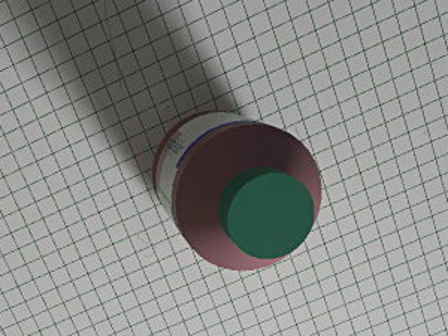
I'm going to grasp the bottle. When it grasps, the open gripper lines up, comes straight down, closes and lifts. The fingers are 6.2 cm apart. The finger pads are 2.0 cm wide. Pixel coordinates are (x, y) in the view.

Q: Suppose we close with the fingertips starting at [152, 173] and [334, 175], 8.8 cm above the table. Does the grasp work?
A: Yes
